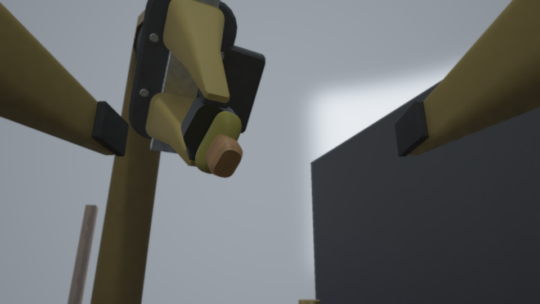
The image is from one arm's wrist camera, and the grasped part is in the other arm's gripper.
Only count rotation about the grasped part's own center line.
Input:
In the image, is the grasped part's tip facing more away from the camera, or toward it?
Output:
toward
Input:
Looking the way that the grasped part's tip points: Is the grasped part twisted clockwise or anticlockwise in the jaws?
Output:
anticlockwise
